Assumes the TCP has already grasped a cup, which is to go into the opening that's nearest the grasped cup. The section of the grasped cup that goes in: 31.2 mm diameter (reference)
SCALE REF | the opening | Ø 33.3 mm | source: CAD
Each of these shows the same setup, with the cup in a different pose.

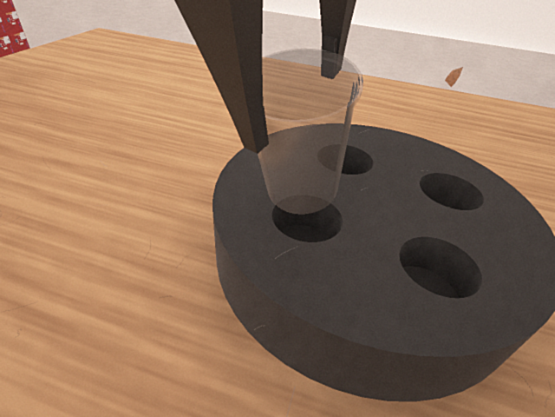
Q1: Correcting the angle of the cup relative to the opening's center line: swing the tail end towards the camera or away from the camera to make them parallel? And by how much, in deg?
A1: away, 14°
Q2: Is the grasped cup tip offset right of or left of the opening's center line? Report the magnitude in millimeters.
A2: left, 4.4 mm
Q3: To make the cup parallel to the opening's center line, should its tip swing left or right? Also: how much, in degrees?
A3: left, 6°
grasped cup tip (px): [302, 185]
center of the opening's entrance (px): [307, 216]
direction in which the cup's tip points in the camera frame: [0.08, 0.59, 0.80]

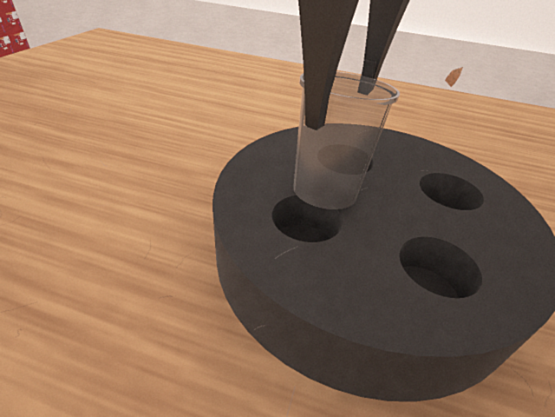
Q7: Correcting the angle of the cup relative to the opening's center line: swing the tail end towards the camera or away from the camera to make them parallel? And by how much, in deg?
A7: towards, 6°
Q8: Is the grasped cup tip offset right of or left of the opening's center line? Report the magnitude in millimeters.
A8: right, 6.0 mm
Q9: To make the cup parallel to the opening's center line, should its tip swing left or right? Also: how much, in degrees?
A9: right, 2°
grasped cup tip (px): [324, 191]
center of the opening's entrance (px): [307, 216]
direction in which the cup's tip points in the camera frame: [-0.12, 0.81, 0.57]

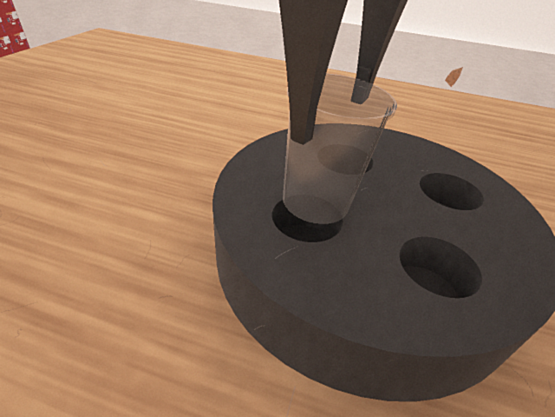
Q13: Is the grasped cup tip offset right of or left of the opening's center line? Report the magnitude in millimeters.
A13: right, 2.6 mm
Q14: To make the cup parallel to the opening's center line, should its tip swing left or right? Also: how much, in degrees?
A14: right, 3°
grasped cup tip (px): [315, 201]
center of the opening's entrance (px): [307, 216]
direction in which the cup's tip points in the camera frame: [-0.12, 0.75, 0.66]

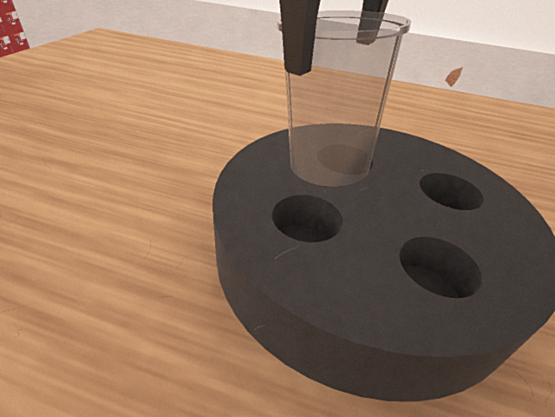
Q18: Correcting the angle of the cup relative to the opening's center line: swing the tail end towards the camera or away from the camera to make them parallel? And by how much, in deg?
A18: towards, 2°
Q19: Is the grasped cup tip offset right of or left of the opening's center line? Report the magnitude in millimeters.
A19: right, 5.4 mm
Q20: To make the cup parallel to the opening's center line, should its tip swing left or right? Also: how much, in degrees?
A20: left, 5°
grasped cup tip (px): [329, 165]
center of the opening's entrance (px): [307, 216]
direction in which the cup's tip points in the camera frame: [0.01, 0.79, 0.61]

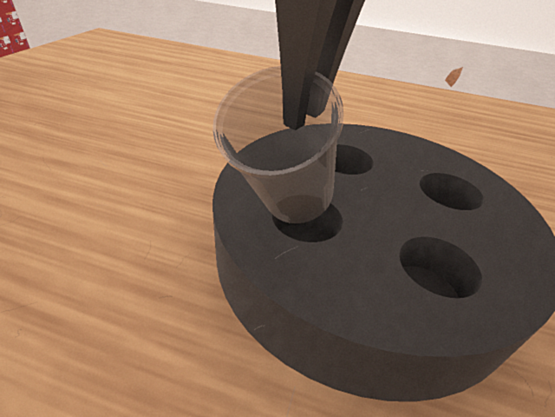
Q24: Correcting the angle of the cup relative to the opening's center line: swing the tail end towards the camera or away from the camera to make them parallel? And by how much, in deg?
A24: away, 28°
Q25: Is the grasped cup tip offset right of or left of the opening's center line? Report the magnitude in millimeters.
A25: left, 6.0 mm
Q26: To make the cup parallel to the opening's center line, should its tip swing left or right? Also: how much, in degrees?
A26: left, 10°
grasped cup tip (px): [297, 190]
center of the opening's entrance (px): [307, 216]
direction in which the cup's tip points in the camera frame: [0.18, 0.38, 0.91]

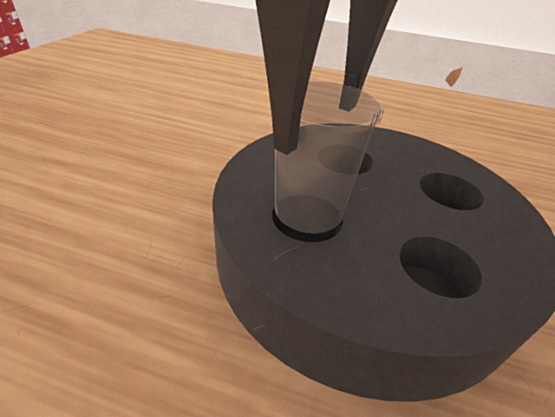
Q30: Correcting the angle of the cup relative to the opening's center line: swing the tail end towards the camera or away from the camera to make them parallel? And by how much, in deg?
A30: 0°
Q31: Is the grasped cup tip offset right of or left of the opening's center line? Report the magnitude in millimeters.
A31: right, 0.1 mm
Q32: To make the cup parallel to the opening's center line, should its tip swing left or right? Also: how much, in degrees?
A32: 0°
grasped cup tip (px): [308, 209]
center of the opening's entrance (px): [307, 216]
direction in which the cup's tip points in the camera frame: [-0.07, 0.75, 0.66]

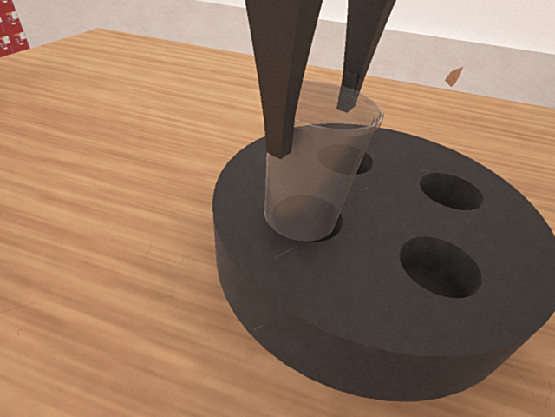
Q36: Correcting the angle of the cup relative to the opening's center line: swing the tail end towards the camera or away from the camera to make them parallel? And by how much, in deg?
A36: towards, 1°
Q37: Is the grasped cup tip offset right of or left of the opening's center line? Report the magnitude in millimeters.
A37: left, 3.3 mm
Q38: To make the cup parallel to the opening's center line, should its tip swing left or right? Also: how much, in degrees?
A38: right, 3°
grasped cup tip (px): [300, 215]
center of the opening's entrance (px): [307, 216]
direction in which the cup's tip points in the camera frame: [-0.12, 0.75, 0.65]
